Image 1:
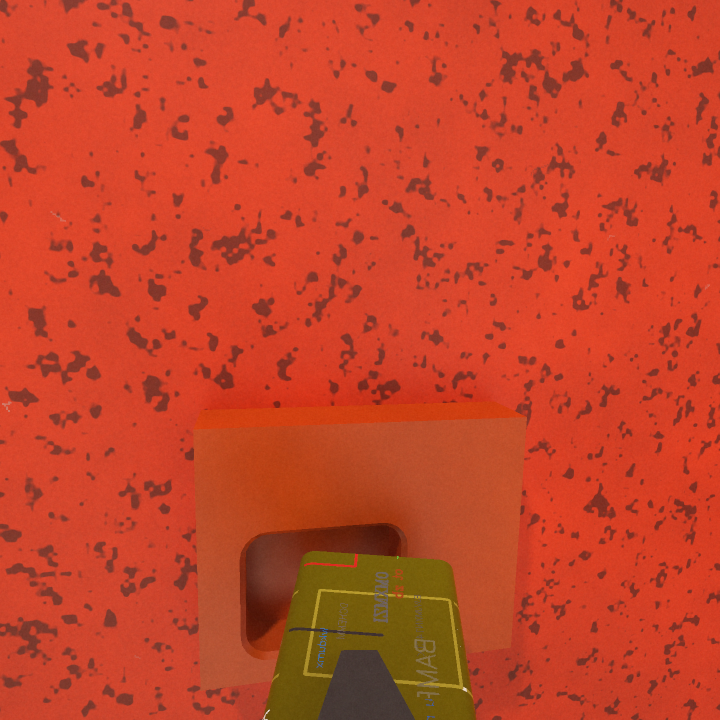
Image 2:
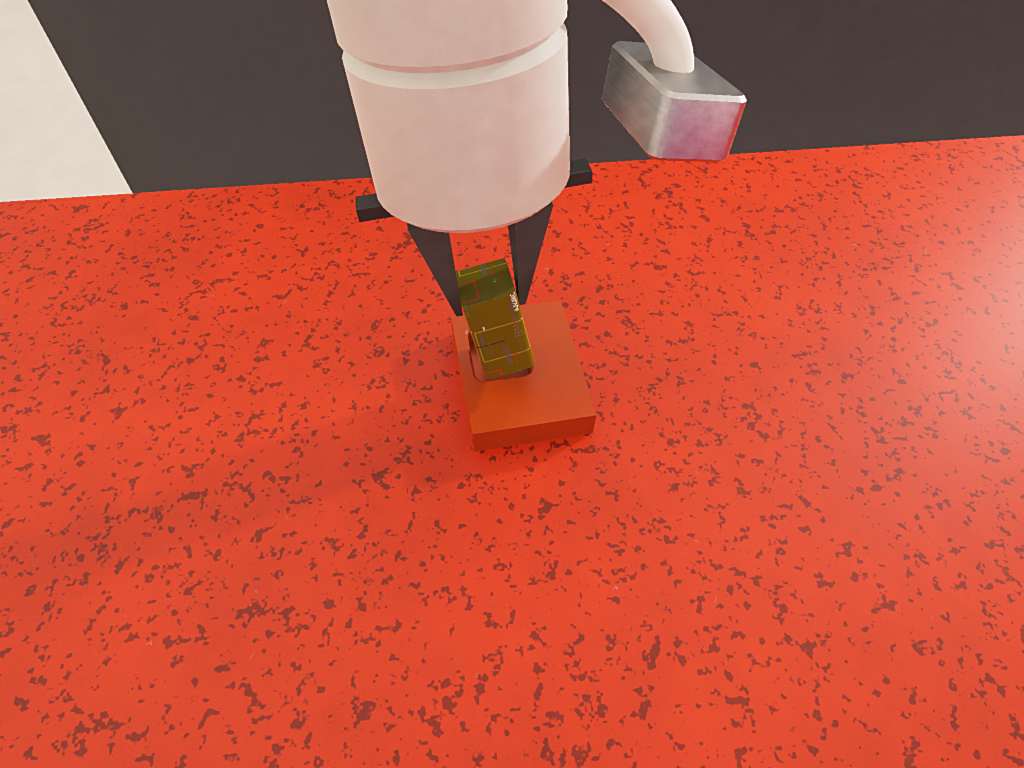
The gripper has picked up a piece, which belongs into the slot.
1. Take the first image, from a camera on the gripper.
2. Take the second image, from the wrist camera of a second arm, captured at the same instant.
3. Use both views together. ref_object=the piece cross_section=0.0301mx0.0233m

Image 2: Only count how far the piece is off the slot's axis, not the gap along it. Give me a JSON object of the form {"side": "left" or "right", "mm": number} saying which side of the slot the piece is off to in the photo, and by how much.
{"side": "right", "mm": 3.3}

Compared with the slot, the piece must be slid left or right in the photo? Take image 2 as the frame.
Left

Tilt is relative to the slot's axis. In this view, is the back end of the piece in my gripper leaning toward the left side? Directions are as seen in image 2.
Yes

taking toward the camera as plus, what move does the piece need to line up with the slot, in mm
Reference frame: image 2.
-8.3 mm

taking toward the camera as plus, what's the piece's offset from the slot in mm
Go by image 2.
+8.3 mm

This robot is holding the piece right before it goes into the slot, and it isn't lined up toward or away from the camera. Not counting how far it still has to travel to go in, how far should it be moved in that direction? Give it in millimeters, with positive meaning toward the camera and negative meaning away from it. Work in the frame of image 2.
-8.3 mm

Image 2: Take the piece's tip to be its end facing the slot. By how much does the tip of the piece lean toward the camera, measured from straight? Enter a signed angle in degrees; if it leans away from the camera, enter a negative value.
13°

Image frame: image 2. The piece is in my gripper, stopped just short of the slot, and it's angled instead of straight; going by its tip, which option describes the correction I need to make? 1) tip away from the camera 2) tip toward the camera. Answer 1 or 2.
1
